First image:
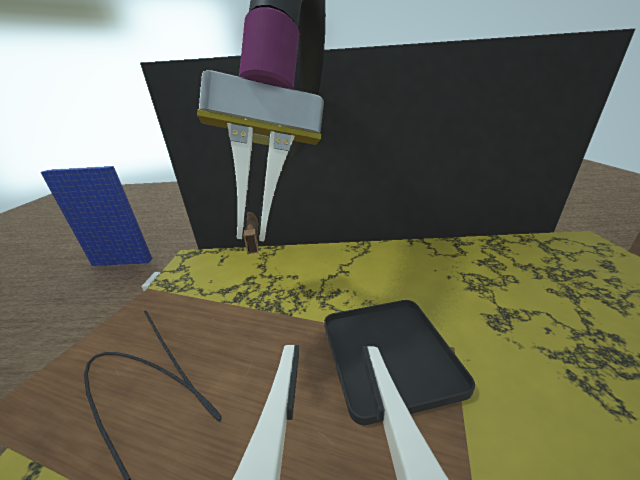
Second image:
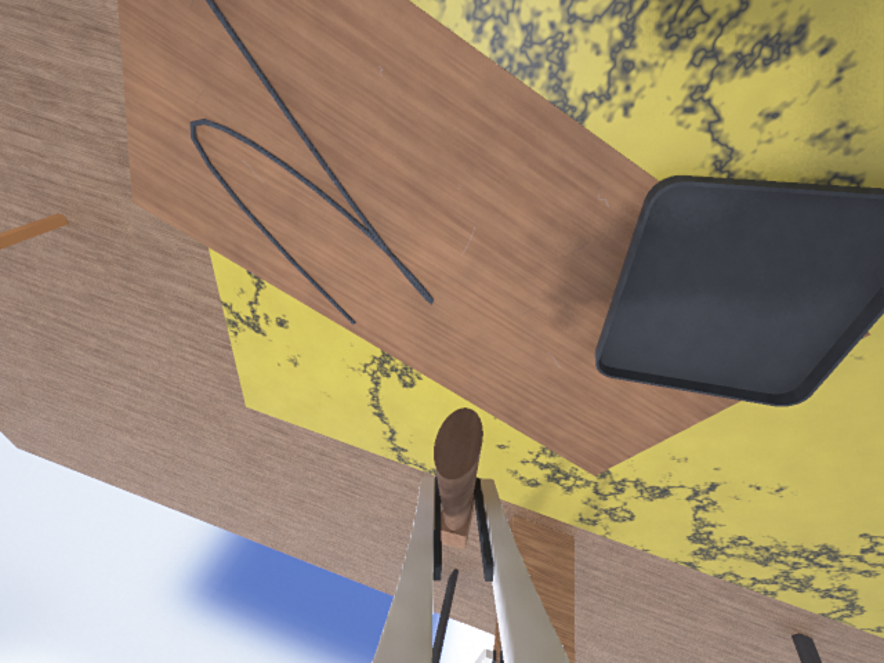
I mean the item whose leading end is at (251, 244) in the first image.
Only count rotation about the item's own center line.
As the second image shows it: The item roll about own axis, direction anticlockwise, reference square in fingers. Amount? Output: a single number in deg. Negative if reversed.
-15
